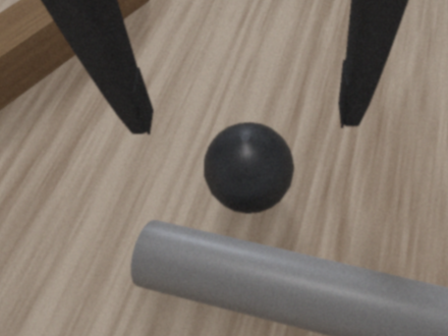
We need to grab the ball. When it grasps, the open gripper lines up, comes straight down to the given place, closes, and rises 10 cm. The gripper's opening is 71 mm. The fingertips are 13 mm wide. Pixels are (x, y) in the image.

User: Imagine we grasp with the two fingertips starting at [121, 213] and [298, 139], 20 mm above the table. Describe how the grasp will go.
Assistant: It's held firmly, and lifts cleanly.
